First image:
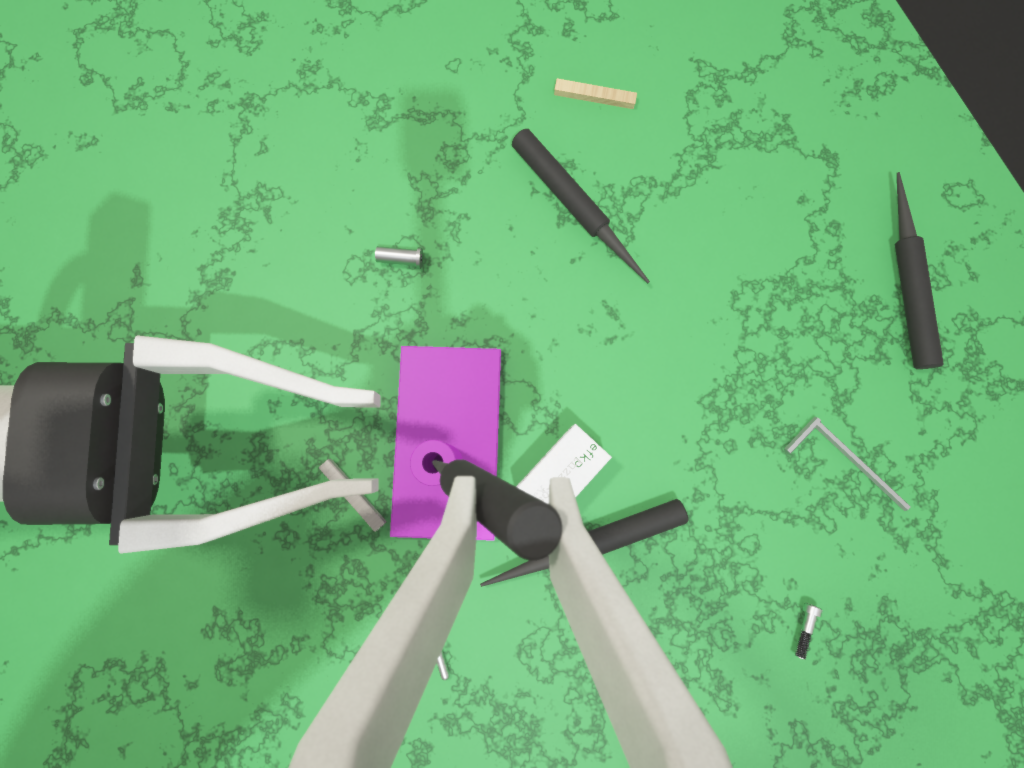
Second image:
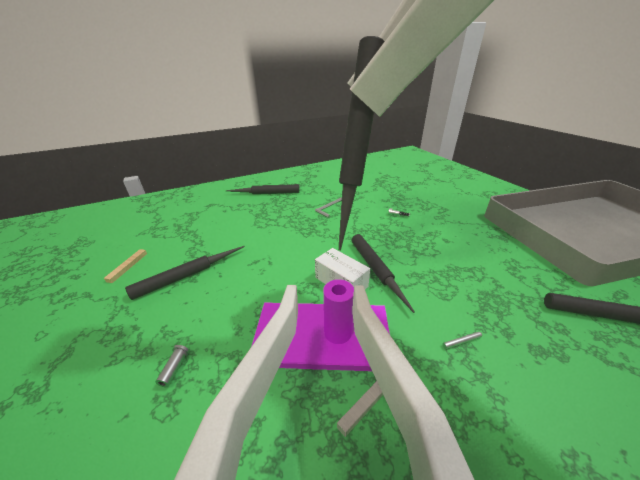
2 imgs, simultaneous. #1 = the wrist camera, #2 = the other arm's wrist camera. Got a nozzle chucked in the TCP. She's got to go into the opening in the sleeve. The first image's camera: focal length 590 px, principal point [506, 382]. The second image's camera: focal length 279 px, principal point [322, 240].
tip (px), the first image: [434, 462]
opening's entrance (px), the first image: [432, 462]
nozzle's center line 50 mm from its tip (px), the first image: [463, 482]
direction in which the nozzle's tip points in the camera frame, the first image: [-0.32, -0.01, 0.95]
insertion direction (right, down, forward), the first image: [0.00, 0.14, 0.99]
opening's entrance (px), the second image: [338, 289]
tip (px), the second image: [339, 250]
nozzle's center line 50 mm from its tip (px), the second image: [351, 172]
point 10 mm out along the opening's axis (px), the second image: [339, 279]
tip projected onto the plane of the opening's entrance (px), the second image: [338, 285]
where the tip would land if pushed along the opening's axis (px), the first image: [442, 462]

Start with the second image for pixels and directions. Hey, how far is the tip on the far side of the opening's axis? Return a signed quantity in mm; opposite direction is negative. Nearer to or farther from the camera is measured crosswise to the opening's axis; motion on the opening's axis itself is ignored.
4.7

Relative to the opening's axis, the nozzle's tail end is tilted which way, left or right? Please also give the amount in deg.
right, 7 deg

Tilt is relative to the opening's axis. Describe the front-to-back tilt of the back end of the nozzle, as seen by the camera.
Leaning away from the camera

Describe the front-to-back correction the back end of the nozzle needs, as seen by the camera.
Leaning toward the camera

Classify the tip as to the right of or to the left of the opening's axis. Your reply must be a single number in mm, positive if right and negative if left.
-0.2

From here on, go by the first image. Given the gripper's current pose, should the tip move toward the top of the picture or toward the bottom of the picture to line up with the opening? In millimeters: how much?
0.0 mm
